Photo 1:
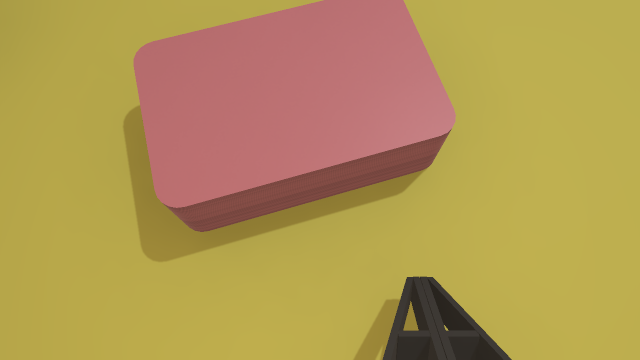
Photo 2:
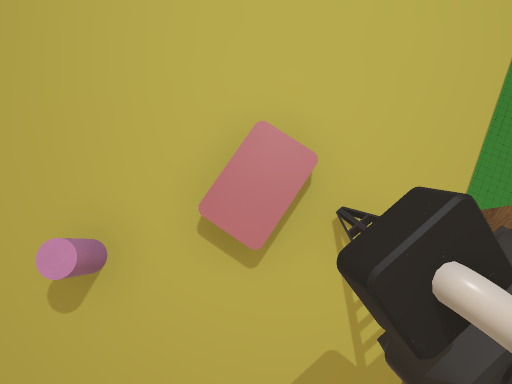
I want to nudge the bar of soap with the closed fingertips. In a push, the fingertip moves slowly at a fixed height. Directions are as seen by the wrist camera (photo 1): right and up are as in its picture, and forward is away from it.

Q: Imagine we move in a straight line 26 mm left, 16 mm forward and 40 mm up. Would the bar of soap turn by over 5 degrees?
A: No
